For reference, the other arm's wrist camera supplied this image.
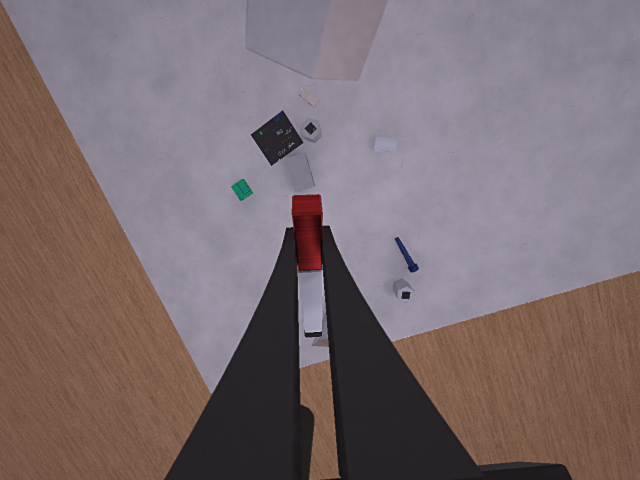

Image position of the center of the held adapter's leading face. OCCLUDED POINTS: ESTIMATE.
x=301, y=55
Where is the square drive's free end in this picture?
x=306, y=203
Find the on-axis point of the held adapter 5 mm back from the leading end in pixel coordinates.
x=306, y=30
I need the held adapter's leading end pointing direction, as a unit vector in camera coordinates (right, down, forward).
[-0.29, 0.64, 0.72]
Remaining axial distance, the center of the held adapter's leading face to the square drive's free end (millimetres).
53.1 mm
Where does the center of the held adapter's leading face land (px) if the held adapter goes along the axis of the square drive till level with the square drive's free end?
x=308, y=212
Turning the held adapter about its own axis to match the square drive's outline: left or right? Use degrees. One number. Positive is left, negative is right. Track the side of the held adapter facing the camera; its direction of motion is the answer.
-23
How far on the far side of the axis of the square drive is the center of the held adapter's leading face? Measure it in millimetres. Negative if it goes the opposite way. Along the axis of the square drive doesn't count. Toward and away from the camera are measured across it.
-5.5
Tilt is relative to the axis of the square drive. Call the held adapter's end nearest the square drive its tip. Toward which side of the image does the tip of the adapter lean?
Left
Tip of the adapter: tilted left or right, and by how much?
Left by 17°
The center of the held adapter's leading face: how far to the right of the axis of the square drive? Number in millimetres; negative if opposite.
0.6
